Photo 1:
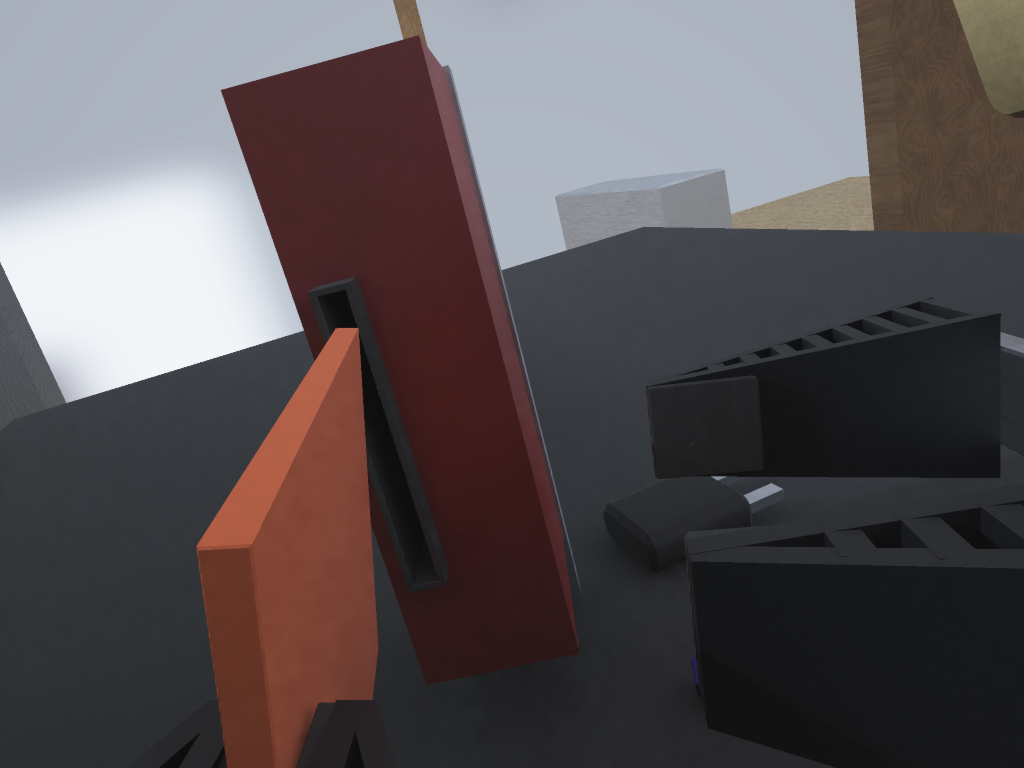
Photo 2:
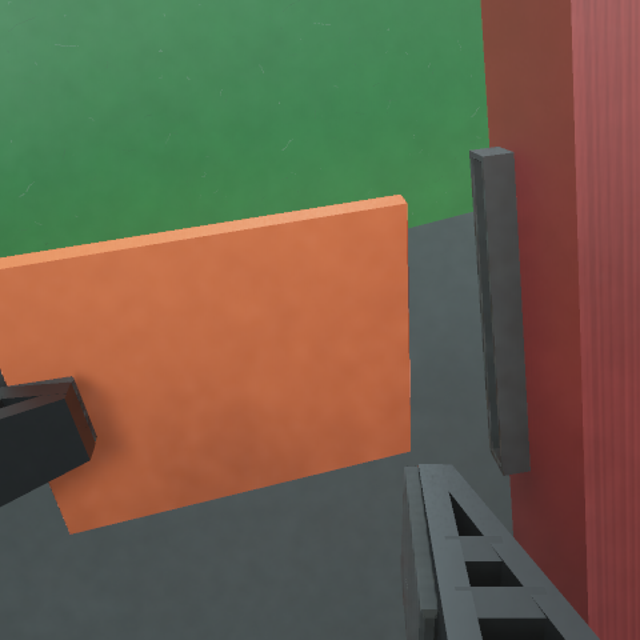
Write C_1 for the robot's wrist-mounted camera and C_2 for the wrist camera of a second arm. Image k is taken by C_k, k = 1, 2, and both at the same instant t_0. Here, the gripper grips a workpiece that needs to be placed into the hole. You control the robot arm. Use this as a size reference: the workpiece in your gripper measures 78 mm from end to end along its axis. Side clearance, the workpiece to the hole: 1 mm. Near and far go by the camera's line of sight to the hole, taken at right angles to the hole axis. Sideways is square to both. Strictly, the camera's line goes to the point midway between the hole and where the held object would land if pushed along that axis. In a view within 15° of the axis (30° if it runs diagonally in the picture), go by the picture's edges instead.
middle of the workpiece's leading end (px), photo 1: (358, 499)
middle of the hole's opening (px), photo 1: (381, 448)
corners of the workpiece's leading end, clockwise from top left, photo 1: (336, 328), (358, 327), (378, 647), (358, 648)
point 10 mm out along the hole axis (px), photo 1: (373, 468)
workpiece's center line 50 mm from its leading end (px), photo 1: (318, 674)
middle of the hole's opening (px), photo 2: (486, 318)
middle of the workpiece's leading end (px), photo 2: (406, 336)
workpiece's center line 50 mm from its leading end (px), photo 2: (172, 384)
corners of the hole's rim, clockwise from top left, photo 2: (471, 158), (480, 162), (500, 465), (491, 449)
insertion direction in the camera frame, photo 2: [0.99, -0.13, 0.08]
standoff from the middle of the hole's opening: 17.5 mm
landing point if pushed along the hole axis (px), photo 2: (483, 324)
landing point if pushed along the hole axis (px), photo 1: (375, 461)

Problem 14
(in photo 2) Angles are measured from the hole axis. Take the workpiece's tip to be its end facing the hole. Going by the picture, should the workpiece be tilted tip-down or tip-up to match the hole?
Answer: tip-down

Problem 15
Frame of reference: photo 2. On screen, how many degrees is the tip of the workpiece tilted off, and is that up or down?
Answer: 3°, up

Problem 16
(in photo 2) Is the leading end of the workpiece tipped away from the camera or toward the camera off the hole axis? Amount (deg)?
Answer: away, 6 deg

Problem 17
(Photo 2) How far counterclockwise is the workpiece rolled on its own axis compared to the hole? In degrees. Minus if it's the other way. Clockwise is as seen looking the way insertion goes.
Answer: -14

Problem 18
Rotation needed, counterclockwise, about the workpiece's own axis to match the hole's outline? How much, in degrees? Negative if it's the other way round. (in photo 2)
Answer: 14

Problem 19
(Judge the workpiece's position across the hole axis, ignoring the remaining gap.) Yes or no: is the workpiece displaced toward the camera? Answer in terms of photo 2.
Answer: No

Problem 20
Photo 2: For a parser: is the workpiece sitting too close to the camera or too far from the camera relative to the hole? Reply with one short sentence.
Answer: It is too far from the camera.

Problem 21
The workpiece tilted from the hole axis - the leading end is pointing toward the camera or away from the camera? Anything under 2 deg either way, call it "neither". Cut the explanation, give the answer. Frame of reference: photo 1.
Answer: away

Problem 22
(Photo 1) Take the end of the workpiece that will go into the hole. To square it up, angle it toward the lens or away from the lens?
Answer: Toward the lens
